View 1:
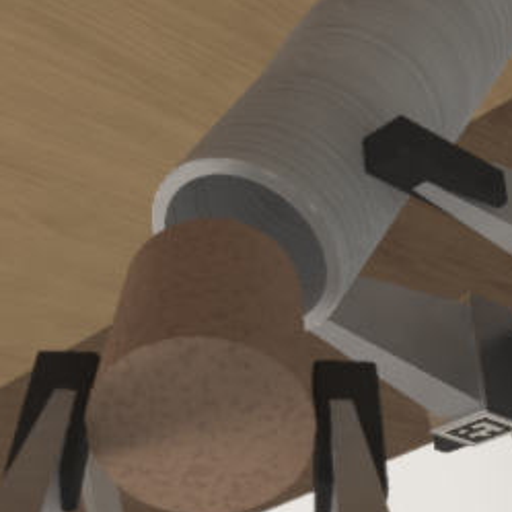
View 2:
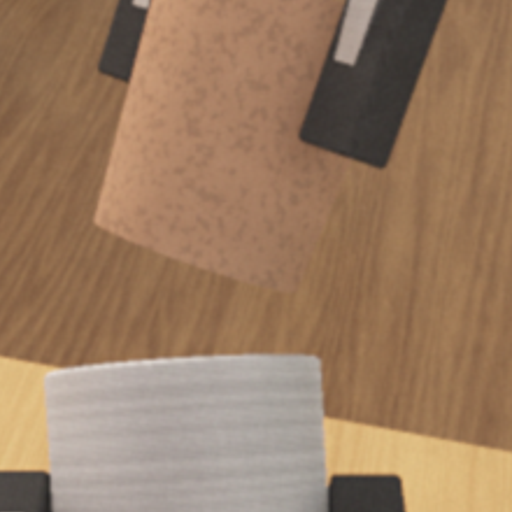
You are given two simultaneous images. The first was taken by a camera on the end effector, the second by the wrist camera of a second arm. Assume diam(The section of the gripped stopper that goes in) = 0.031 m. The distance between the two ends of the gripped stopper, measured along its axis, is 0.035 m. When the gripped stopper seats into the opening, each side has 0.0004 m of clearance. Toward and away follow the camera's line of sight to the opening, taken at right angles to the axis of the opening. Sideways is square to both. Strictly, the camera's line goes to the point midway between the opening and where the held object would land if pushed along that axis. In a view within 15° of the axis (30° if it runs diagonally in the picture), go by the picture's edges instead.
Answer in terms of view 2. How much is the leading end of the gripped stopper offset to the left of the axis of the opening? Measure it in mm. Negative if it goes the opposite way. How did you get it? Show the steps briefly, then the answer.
Leading end at (195, 255), opening at (181, 367)
Gap along the axis ≈ 15.0 mm
Pushed straight in, it lands at (202, 365)
Its miss has a component of 21.0 px right
Scale that way ≈ 7.31 px/mm
Offset = 21.0 / 7.31 = 2.9 mm
Answer: -2.9
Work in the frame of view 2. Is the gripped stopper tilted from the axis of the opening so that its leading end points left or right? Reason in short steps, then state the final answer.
Leading end at (195, 255)
30 mm back along its center line: (269, 38)
If it were straight, that would be at (181, 34)
The difference has a component of 85.7 px right
At about 7.47 px/mm, that's 85.7 / 7.47 = 11.5 mm
Its tail end leans asin(11.5 / 30) = 23° that way, so its leading end points left
Answer: Left
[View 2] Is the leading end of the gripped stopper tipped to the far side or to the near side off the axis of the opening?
Far side
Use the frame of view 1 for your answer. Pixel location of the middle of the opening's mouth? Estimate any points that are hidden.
(243, 252)
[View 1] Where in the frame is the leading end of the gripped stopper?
(212, 294)
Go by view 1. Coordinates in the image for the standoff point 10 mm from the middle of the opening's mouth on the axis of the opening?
(217, 285)
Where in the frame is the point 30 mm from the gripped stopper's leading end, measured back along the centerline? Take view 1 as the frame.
(202, 407)
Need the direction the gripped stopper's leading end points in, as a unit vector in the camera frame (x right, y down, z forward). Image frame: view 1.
[0.04, -0.59, 0.81]
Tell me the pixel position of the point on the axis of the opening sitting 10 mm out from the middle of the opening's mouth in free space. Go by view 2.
(177, 293)
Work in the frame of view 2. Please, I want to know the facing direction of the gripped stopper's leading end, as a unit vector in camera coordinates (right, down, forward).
[-0.33, 0.92, 0.23]
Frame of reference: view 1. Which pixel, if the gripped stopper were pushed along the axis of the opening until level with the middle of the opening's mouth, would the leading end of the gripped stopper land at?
(252, 243)
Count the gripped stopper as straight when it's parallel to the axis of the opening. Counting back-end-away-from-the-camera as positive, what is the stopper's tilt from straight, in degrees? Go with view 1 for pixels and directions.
-20 degrees
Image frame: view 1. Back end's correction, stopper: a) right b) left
b
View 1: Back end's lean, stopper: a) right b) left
a
